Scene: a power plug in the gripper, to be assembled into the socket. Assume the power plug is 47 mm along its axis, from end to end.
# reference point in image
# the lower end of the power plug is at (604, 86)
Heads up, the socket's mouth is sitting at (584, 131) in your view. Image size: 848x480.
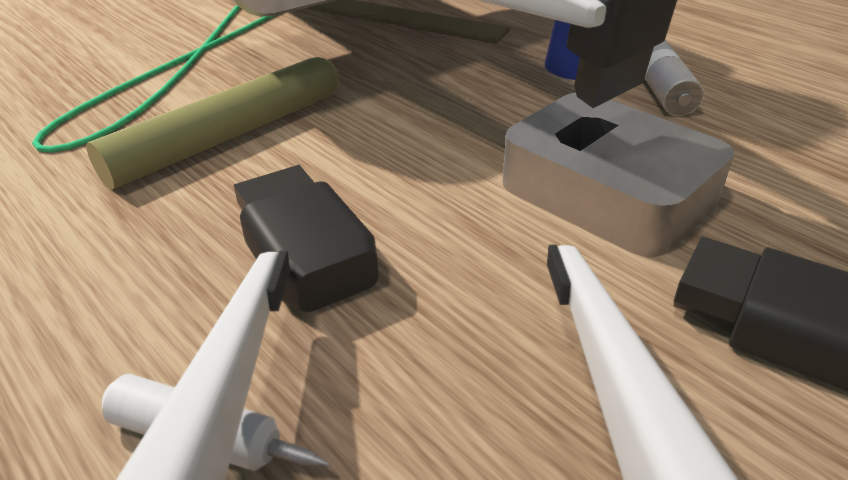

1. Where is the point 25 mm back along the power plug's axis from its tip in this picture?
(625, 5)

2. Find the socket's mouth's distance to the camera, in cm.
21.2 cm

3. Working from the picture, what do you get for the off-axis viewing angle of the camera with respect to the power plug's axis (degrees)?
55 deg

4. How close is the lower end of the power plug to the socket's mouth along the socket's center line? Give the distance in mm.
15.4 mm

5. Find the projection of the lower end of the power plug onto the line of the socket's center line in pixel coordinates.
(591, 83)

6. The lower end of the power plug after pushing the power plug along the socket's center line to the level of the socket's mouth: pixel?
(596, 134)

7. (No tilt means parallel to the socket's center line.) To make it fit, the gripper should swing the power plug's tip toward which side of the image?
Right

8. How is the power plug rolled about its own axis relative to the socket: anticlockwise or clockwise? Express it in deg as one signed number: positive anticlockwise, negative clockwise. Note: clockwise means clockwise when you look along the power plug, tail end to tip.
-10

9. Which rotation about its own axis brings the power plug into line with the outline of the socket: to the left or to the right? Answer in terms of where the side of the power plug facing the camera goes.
right

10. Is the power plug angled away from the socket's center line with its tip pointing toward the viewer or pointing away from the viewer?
away

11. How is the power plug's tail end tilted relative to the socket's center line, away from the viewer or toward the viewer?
toward

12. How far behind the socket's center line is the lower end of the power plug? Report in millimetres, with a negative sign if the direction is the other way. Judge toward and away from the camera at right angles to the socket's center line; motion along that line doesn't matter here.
-1.2

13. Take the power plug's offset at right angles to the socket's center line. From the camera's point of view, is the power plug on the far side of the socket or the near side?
The near side
